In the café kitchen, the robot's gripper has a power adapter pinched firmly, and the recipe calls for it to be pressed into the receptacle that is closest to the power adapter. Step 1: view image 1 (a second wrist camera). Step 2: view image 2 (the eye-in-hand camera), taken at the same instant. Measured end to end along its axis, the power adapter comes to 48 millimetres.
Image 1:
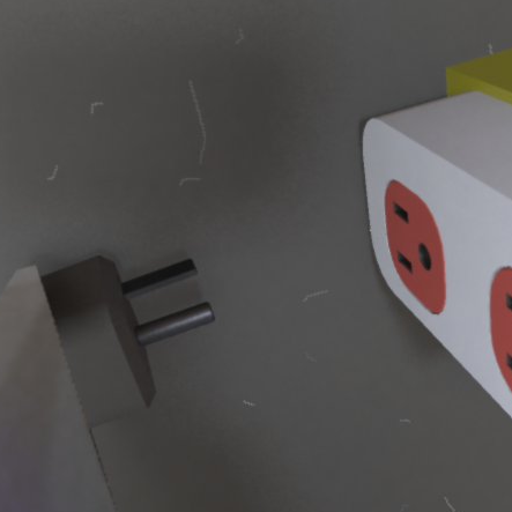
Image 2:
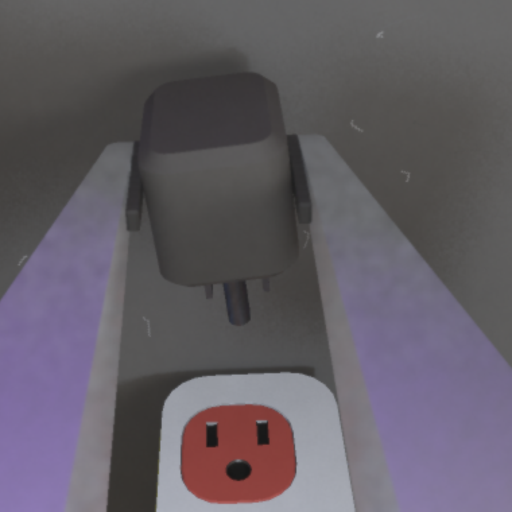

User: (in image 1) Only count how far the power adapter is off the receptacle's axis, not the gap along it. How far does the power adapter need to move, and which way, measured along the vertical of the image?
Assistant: 0.6 mm toward the bottom
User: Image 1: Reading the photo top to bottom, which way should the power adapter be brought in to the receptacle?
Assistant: Toward the bottom
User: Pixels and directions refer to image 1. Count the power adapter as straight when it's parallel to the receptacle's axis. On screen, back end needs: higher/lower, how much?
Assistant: Higher, 4°
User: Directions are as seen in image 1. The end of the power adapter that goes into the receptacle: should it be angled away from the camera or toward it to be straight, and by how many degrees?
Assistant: Away from the camera, 3°
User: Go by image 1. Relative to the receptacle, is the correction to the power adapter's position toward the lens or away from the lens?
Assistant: Away from the lens
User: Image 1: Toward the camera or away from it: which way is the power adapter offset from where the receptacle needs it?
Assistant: Toward
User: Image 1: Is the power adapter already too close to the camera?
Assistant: Yes
